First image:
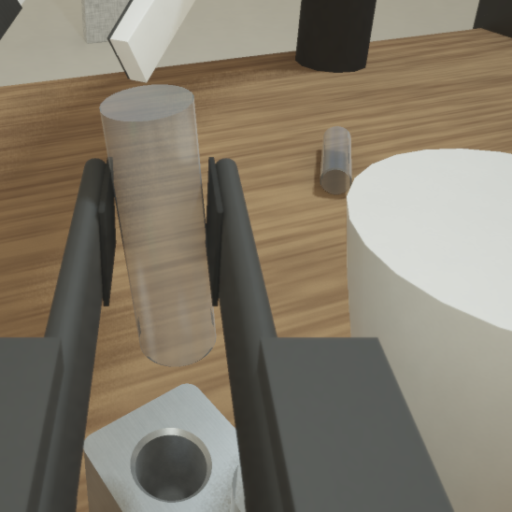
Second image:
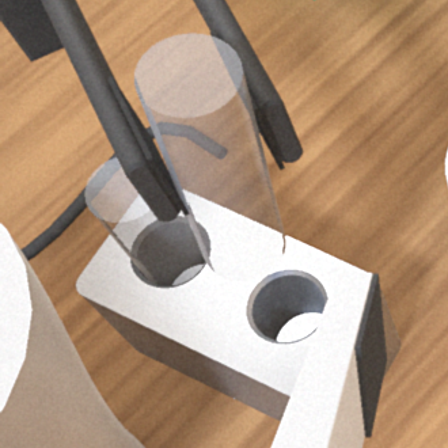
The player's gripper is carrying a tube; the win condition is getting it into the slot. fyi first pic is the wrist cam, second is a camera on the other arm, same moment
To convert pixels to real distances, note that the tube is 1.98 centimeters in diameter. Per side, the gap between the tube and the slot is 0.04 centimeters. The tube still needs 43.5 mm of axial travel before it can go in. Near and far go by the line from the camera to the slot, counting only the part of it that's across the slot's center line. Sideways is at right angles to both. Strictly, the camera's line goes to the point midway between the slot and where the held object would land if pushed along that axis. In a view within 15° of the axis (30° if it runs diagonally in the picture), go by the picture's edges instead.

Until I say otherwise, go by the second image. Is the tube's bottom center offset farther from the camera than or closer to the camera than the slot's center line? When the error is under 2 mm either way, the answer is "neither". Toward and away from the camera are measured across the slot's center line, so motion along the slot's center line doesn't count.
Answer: Closer
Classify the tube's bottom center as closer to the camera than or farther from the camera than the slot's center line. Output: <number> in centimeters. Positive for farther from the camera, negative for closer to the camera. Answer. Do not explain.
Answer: -0.32
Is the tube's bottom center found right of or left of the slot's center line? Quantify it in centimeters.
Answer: 0.16 cm left
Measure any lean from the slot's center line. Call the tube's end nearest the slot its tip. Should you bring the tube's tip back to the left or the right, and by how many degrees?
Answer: The right, 6°
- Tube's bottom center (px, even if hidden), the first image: (178,340)
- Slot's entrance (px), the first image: (171,462)
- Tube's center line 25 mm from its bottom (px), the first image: (167,261)
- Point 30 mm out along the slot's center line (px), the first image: (172,387)
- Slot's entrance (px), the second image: (287,305)
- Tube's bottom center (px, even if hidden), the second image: (245,247)
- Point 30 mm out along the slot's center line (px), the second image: (259,259)
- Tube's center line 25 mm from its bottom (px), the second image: (227,192)
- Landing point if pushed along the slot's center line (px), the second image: (287,317)
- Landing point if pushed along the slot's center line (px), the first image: (176,452)
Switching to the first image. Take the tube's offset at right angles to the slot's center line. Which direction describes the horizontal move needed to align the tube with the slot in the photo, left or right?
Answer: Left
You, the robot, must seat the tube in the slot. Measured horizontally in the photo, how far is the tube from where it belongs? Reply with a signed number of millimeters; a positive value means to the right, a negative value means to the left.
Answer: +1.4 mm
